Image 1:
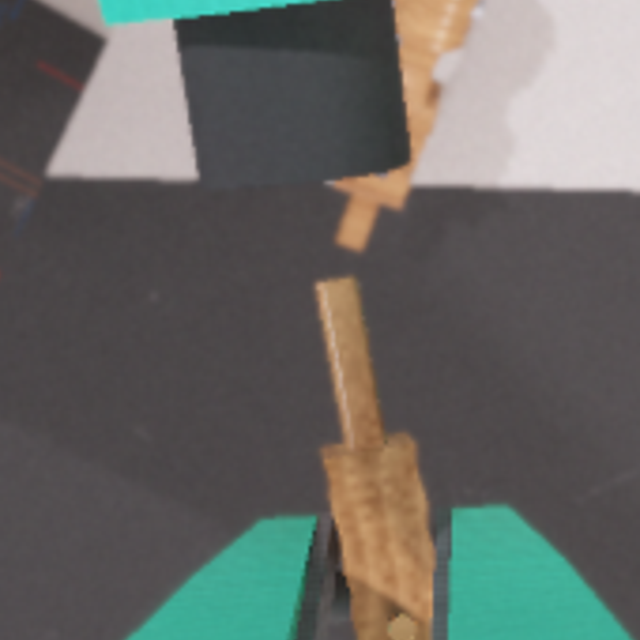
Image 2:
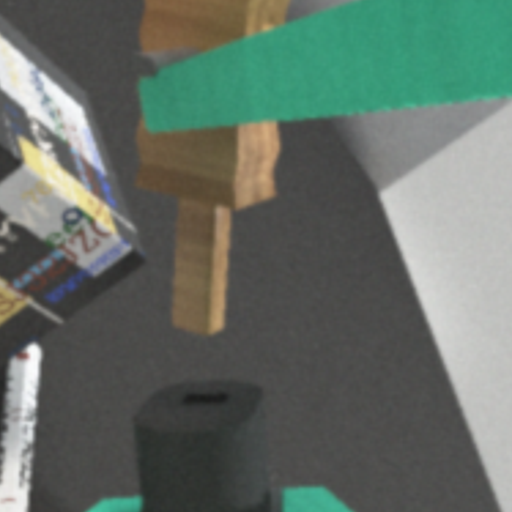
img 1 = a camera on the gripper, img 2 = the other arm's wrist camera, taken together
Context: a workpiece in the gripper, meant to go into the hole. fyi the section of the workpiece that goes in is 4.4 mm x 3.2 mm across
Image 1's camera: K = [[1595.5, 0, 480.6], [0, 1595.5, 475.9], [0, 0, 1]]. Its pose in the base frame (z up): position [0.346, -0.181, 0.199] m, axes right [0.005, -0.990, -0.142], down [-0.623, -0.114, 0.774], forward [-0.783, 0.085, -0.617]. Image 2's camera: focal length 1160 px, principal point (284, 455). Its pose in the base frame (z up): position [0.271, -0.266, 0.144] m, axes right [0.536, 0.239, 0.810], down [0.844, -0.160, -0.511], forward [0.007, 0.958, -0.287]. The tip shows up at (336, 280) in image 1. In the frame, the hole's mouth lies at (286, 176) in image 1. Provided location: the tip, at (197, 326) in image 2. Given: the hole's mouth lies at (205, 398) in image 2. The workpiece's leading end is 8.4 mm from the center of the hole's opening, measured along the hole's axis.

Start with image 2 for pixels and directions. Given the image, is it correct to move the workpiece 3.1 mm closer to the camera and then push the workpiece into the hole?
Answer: No. That move goes the wrong way. Tilt the workpiece's tail end 7° left and 7° farther from the camera, pivoting on its tip. Twist it 20° counterclockwise, as seen from its tail end. Move the workpiece 3.1 mm farther from the camera. Then slide it straight in.
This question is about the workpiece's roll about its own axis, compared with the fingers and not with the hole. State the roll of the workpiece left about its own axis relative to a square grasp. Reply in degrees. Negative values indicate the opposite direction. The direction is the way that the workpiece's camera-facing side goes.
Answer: 8
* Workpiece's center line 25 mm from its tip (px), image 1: (391, 583)
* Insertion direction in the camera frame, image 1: [-0.11, -0.95, -0.29]
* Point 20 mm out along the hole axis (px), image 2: (190, 202)
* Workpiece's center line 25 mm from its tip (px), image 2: (212, 61)
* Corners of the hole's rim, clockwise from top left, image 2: (186, 393), (231, 393), (224, 403), (179, 404)
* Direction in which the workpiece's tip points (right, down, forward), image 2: [-0.09, 0.89, 0.45]
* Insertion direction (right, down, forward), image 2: [0.05, 0.94, 0.34]
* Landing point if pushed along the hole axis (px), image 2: (203, 407)
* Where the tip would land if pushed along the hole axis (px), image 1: (321, 174)
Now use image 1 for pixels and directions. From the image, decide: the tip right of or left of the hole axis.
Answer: Right
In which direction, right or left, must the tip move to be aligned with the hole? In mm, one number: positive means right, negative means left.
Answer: -2.7
